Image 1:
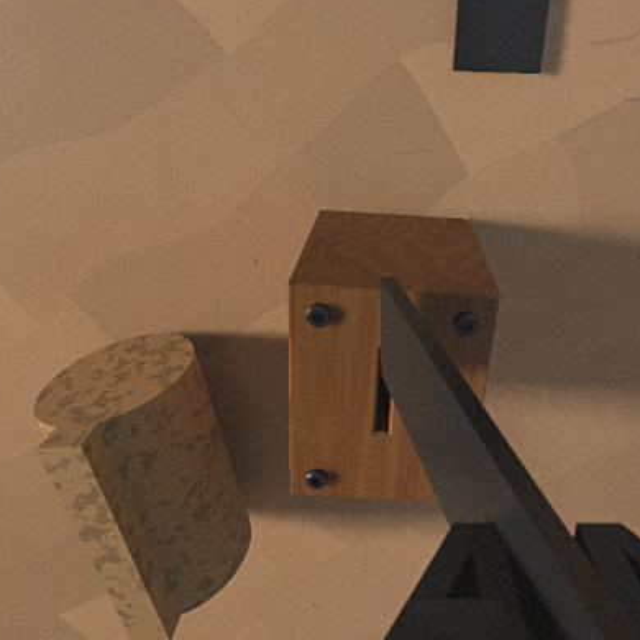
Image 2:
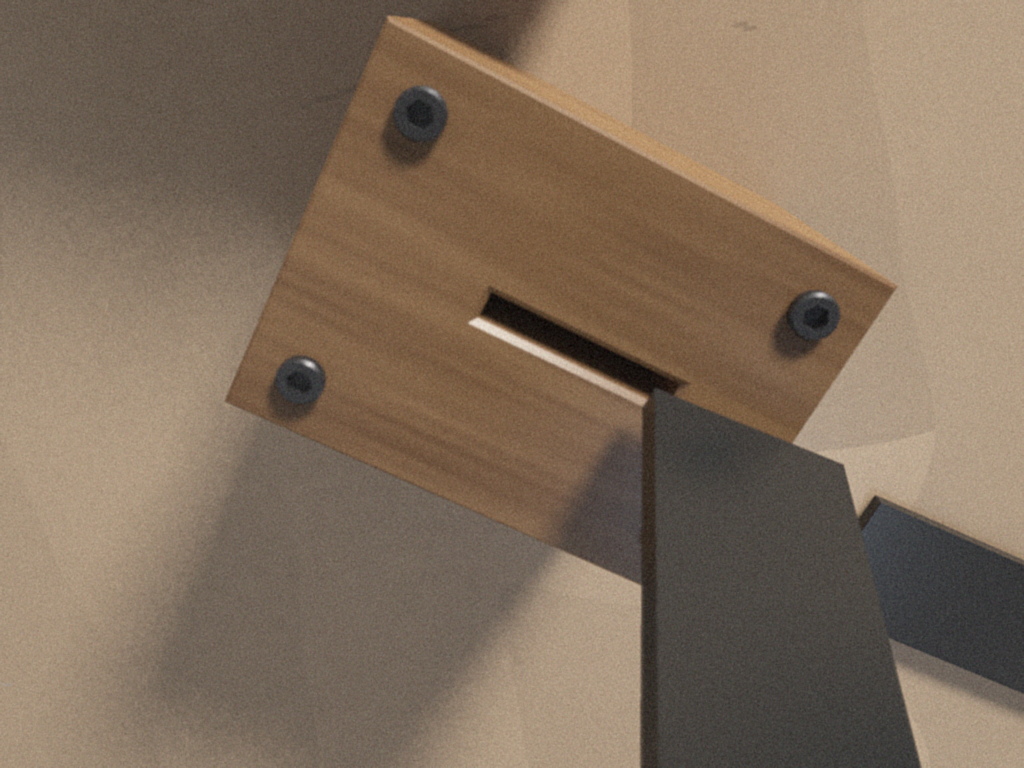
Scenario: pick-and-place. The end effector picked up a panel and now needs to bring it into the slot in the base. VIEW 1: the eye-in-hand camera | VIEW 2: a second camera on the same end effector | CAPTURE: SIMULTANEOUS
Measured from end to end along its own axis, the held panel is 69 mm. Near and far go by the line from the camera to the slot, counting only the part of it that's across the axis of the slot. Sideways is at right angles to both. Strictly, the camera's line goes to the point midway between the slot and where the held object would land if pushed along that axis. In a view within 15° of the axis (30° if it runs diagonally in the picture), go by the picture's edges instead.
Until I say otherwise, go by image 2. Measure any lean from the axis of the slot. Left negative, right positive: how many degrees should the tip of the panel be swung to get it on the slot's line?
-12°
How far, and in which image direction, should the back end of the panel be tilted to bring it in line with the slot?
12° to the right
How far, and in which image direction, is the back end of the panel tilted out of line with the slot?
12° to the left
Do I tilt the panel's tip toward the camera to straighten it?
No.
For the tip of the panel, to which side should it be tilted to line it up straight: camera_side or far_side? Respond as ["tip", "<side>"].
["tip", "far_side"]
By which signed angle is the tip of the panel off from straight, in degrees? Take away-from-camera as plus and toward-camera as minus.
-12°
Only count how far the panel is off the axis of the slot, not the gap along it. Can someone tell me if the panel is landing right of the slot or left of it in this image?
It's landing right of it.
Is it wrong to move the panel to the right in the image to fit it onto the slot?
Yes
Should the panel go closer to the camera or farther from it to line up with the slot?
Closer
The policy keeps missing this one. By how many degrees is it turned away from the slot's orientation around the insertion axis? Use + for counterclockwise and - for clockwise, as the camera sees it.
4°
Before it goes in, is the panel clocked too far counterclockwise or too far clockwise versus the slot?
counterclockwise
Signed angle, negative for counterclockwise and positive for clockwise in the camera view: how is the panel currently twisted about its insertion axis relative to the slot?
-4°
